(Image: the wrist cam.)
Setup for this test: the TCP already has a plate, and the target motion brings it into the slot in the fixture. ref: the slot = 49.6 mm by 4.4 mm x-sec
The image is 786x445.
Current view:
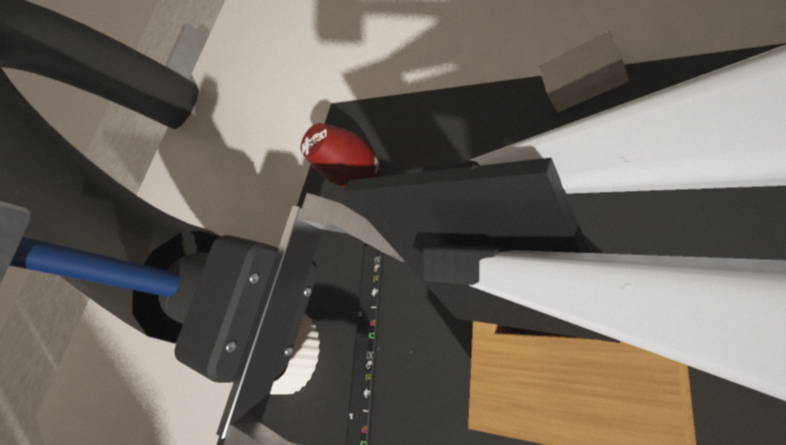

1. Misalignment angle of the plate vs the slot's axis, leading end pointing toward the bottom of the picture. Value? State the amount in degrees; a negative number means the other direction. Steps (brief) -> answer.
Leading end at [529, 323]
50 mm back along its center line: [459, 221]
If it were straight, that would be at [446, 292]
The difference has a component of 72.4 px toward the top of the picture
At about 4.56 px/mm, that's 72.4 / 4.56 = 15.9 mm
Its back end leans asin(15.9 / 50) = 19° that way, so its leading end points toward the bottom of the picture
Answer: 19
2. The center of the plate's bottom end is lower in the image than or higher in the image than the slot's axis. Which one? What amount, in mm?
1.3 mm lower
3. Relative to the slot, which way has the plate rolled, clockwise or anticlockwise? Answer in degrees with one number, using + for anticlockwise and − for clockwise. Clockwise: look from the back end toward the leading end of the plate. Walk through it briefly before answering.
Across its leading end, its midline runs from [458, 313] to [620, 336]
Matched to the slot, that would run from [456, 320] to [621, 327]
So it's rolled about 6° clockwise
Answer: -6
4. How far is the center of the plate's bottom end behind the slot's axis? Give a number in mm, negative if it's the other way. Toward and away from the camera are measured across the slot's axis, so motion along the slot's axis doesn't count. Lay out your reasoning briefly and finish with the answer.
Leading end at [529, 323], slot at [556, 330]
Gap along the axis ≈ 37.1 mm
Pushed straight in, it lands at [565, 337]
Its miss has a component of 10.0 px toward the viewer
Scale that way ≈ 2.86 px/mm
Offset = 10.0 / 2.86 = 3.5 mm
Answer: -3.5
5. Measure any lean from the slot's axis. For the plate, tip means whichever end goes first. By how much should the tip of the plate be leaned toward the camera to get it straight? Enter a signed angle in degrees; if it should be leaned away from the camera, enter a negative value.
-6°
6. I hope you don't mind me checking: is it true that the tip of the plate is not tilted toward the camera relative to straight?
No
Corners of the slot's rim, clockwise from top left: [494, 321], [632, 326], [633, 340], [494, 332]
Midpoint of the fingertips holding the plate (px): [434, 222]
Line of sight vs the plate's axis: 32°
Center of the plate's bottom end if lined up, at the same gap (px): [520, 315]
